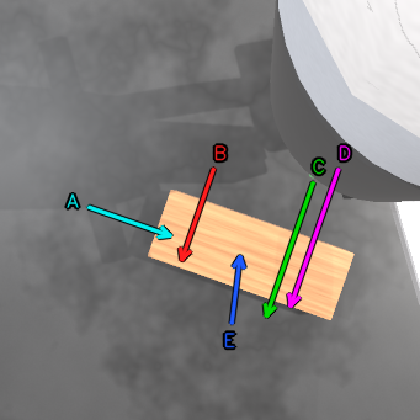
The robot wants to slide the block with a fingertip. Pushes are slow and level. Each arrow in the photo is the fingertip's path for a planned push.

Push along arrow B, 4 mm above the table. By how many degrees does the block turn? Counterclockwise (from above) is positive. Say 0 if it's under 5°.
44
